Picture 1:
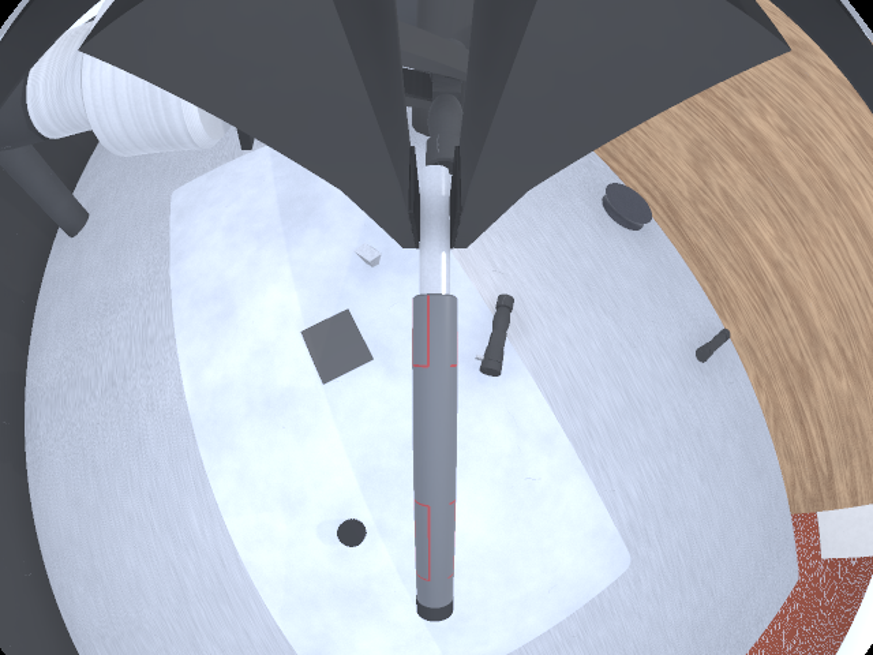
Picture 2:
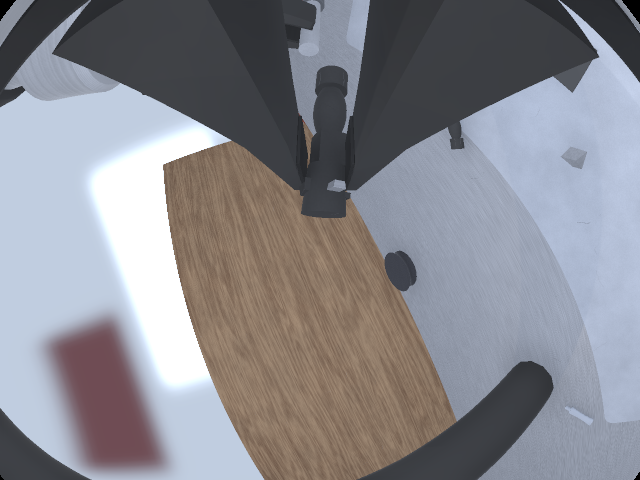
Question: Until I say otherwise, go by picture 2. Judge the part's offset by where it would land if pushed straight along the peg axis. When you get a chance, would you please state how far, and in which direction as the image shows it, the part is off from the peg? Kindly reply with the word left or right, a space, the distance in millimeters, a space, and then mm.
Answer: right 11 mm

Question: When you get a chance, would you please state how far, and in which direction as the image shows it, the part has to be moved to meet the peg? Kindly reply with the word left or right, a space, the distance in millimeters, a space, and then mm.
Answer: left 11 mm

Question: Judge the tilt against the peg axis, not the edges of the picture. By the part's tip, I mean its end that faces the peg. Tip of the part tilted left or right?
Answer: Right

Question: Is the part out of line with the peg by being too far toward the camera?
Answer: No
